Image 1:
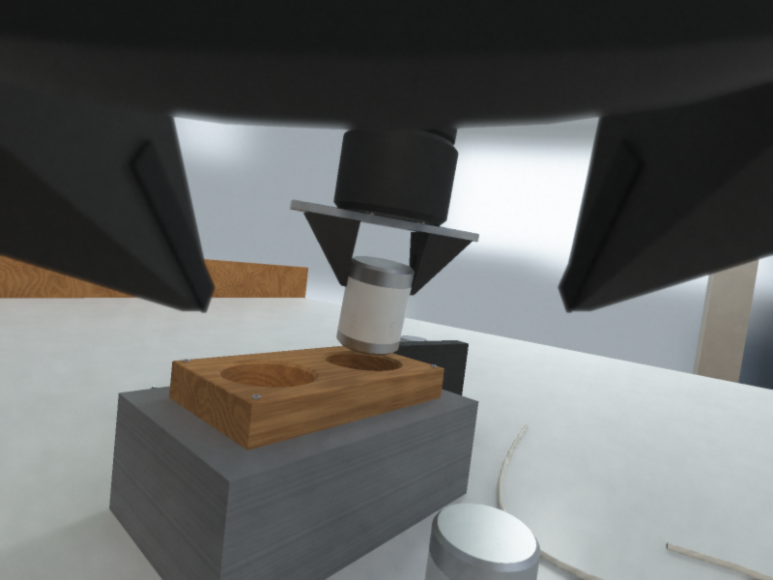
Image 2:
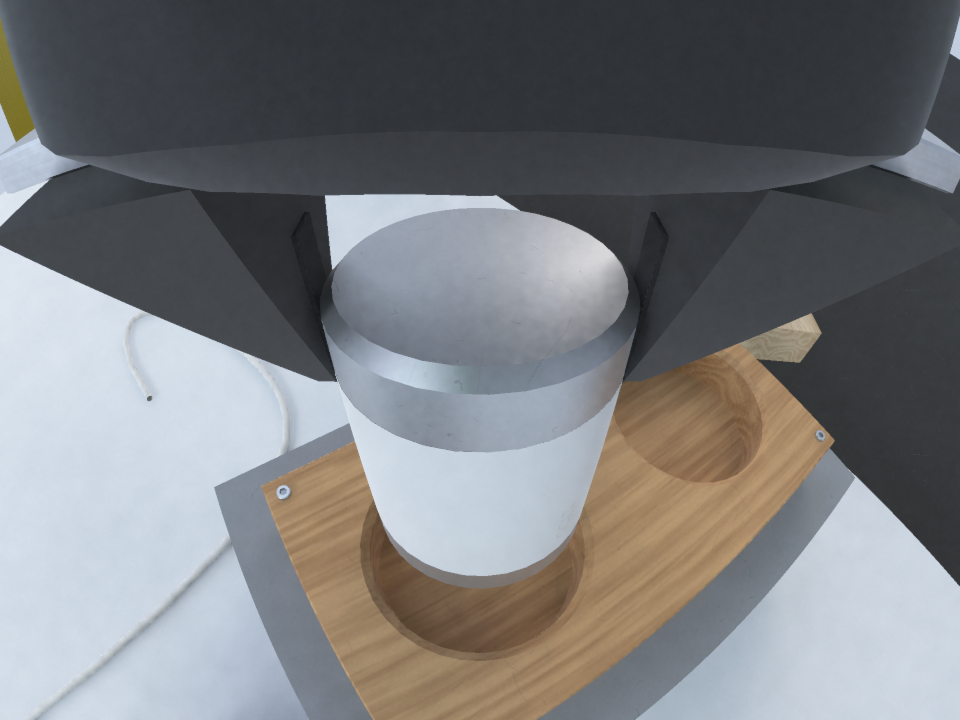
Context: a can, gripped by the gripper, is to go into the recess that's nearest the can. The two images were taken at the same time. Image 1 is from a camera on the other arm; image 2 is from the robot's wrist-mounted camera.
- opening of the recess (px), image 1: x=362, y=360
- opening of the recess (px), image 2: x=478, y=543
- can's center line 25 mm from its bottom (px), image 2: x=480, y=426
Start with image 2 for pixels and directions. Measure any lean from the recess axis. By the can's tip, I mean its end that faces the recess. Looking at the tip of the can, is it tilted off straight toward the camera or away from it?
Toward
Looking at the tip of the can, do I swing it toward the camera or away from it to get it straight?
Away
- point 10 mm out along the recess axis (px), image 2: x=479, y=531
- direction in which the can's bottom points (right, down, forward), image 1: [-0.19, 0.96, 0.21]
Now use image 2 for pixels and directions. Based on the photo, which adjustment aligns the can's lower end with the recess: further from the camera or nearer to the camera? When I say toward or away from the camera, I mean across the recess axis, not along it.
nearer
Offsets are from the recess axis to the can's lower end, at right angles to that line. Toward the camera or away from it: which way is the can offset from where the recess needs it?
Away
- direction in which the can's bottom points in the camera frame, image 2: [0.00, 0.75, 0.67]
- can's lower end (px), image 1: x=367, y=343
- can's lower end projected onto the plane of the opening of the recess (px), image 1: x=364, y=362
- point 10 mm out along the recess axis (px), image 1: x=364, y=346
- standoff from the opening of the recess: 13.1 mm
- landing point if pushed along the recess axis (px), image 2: x=478, y=518
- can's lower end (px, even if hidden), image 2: x=480, y=499
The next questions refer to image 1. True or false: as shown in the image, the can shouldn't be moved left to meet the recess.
False
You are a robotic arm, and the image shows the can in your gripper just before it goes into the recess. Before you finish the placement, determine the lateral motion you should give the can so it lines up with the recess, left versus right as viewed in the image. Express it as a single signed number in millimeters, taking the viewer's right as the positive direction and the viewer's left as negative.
-1.6 mm
